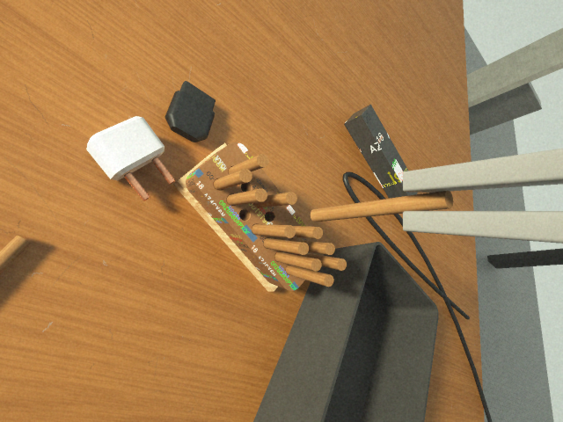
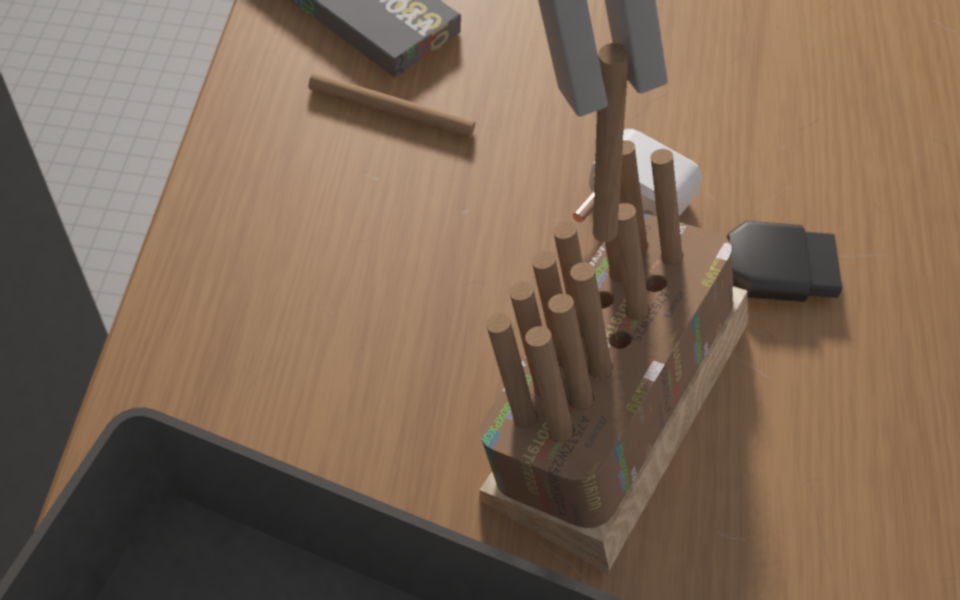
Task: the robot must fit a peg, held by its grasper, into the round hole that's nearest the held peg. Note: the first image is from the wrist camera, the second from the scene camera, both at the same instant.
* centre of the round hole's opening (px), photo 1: x=269, y=216
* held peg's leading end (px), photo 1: x=314, y=215
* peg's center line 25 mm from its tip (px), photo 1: x=355, y=210
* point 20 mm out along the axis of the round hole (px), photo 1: x=285, y=216
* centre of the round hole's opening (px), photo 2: x=619, y=339
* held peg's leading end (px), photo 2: x=604, y=232
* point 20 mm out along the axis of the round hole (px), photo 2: x=612, y=293
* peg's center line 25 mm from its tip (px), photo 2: x=607, y=171
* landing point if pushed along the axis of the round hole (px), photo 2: x=623, y=345
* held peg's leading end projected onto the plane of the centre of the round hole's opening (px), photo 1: x=273, y=216

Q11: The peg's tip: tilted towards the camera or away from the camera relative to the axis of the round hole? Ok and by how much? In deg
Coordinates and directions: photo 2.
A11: 10° away

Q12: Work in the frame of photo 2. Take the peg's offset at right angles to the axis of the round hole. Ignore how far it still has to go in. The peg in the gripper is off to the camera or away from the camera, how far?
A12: To the camera, 2.3 mm.

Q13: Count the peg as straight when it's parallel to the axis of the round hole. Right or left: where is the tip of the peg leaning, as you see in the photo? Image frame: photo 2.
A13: left

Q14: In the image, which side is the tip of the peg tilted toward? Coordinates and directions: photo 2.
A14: Left
